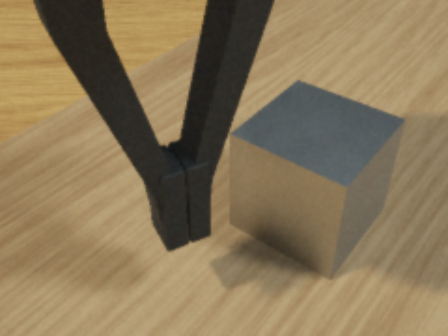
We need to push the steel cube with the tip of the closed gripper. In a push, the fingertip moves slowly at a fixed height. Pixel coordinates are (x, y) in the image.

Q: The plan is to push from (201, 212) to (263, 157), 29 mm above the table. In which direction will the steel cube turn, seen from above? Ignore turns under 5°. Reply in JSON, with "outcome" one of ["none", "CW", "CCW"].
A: {"outcome": "CW"}
